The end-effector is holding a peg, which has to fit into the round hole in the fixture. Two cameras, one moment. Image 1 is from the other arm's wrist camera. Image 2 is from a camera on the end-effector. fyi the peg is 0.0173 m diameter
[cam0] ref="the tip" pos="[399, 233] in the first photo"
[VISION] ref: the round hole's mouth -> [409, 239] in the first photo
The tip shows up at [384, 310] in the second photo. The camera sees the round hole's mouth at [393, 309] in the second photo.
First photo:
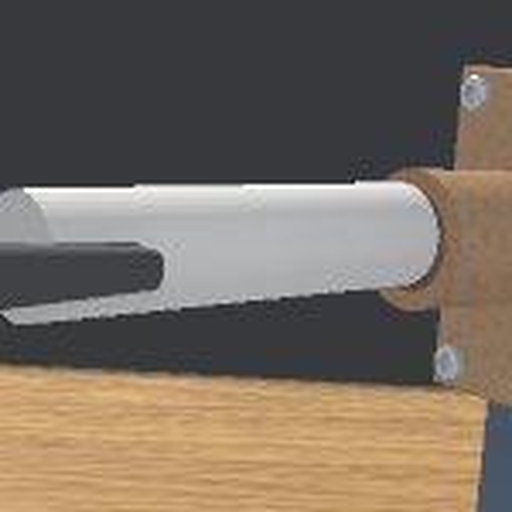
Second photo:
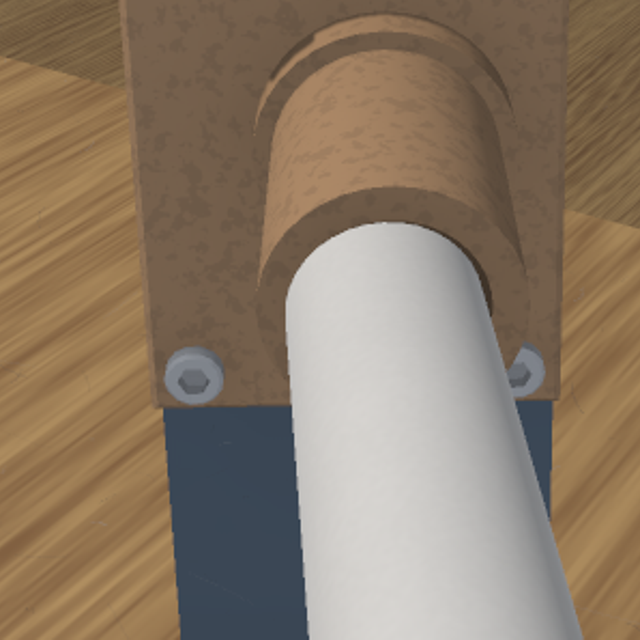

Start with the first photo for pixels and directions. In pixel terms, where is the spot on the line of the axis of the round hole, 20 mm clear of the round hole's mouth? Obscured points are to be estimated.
[317, 242]
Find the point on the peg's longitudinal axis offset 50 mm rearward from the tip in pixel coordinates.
[155, 248]
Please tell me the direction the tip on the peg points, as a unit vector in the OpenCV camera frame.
[0.70, -0.04, 0.71]
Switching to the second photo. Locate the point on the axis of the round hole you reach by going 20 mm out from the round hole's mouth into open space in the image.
[399, 447]
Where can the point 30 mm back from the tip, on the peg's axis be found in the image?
[426, 541]
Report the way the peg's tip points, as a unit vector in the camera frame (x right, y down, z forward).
[-0.07, -0.37, 0.93]
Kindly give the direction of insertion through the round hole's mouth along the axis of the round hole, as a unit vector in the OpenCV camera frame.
[0.01, -0.36, 0.93]
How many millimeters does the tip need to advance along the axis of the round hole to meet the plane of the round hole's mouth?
1.7 mm
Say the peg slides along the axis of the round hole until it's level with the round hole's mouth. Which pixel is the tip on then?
[384, 300]
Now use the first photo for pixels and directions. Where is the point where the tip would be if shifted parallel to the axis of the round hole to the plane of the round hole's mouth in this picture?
[407, 233]
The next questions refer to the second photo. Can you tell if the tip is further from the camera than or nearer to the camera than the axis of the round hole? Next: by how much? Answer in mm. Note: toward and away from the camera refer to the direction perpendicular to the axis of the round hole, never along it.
Nearer, 0.9 mm
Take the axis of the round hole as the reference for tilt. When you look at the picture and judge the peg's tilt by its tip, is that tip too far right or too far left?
The tip is too far left.
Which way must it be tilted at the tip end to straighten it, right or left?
right
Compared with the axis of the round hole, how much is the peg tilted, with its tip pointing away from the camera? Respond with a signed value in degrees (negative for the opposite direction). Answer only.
-1
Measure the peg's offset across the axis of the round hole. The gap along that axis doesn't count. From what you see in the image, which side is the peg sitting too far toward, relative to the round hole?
The left
